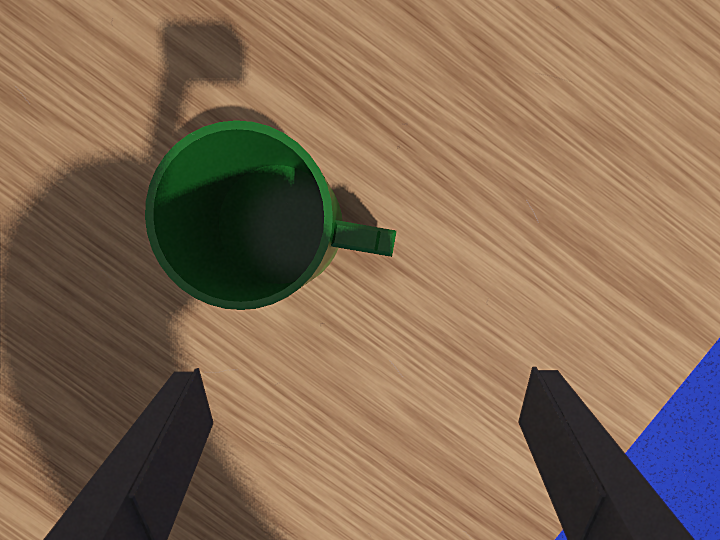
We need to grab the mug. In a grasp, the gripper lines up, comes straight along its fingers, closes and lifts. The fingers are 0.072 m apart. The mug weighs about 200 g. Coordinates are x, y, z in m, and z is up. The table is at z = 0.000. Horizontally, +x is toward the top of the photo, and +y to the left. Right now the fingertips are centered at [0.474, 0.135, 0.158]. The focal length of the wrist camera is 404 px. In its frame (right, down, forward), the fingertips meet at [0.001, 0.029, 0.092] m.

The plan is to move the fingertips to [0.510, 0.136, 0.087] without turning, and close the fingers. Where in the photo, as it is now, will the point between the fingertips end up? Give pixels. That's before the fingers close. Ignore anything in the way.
[361, 240]

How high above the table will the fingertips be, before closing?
0.087 m

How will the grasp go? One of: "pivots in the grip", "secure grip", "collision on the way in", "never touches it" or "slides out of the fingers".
never touches it
